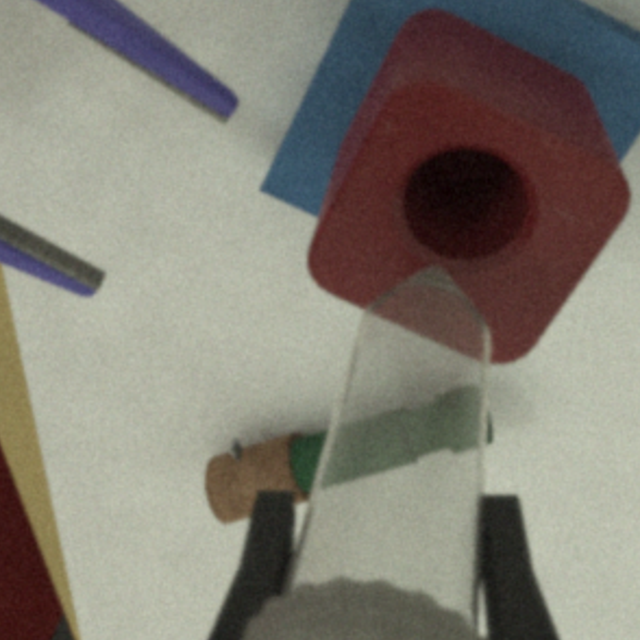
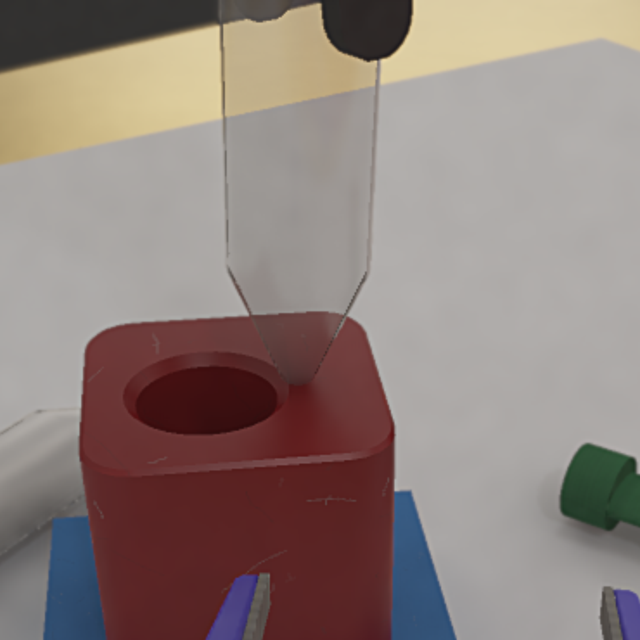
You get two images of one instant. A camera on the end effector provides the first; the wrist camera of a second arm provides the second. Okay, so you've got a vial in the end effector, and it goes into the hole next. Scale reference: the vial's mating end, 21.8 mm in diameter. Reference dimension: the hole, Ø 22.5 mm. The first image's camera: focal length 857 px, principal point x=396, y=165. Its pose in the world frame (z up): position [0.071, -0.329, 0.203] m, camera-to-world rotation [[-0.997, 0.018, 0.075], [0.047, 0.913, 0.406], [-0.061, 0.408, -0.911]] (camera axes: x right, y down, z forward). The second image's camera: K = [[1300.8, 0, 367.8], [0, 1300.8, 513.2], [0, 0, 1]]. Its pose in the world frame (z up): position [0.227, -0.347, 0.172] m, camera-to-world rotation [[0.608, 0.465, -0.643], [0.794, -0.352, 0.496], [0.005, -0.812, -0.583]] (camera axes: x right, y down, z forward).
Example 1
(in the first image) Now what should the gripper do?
Tilt the vial's tail end 3.7 degrees right, pivoting on its tip. Move the vial 5 mm right and 14 mm closer to the camera. Then push it straight in.
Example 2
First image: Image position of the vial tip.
x=433, y=278
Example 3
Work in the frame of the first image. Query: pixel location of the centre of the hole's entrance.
x=464, y=210
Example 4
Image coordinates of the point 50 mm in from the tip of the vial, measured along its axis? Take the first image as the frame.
x=401, y=481
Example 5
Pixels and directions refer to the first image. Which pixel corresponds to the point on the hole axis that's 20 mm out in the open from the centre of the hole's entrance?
x=466, y=268
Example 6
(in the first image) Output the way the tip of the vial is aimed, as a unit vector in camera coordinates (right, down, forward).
[0.12, -0.41, 0.90]
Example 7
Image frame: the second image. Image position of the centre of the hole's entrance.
x=206, y=391
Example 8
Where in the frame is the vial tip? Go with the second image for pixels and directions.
x=297, y=375
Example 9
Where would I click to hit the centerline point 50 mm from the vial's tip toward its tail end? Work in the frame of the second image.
x=301, y=62
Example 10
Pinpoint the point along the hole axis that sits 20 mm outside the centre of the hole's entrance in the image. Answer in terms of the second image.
x=197, y=274
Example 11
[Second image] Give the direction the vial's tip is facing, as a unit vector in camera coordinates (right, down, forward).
[-0.04, 0.78, 0.62]
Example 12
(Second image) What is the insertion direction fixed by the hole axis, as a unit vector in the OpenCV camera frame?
[0.00, 0.81, 0.58]
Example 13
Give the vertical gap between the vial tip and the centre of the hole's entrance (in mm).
1 mm
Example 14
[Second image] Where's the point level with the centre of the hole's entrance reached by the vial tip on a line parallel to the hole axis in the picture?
x=297, y=380
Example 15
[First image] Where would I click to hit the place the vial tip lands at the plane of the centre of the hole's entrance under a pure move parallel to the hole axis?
x=433, y=275
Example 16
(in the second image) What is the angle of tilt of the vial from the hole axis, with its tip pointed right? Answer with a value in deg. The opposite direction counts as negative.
-2.0
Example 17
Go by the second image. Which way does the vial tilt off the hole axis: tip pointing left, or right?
Left
